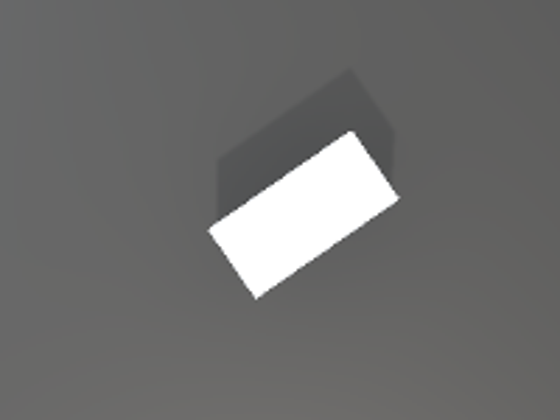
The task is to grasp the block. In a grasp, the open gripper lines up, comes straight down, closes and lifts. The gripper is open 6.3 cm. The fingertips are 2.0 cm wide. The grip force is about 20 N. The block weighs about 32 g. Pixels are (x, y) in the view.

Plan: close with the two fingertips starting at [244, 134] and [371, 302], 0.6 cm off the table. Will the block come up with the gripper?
Yes
